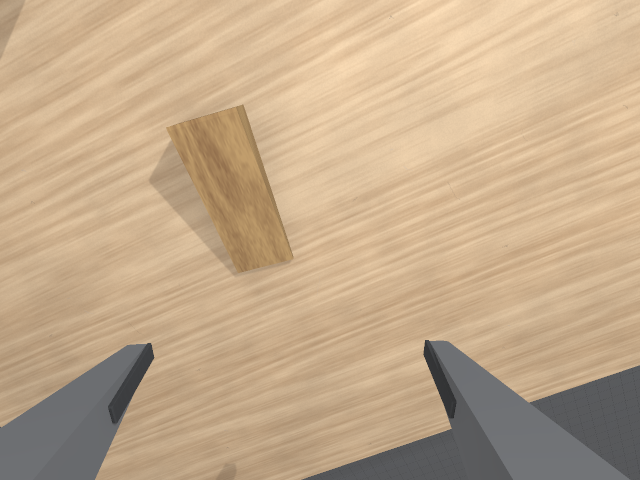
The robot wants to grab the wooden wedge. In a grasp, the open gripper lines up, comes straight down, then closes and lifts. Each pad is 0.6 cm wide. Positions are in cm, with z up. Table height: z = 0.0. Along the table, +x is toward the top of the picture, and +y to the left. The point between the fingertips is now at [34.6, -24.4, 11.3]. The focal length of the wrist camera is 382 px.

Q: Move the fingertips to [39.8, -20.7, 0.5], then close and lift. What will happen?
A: It's held firmly, and lifts cleanly.
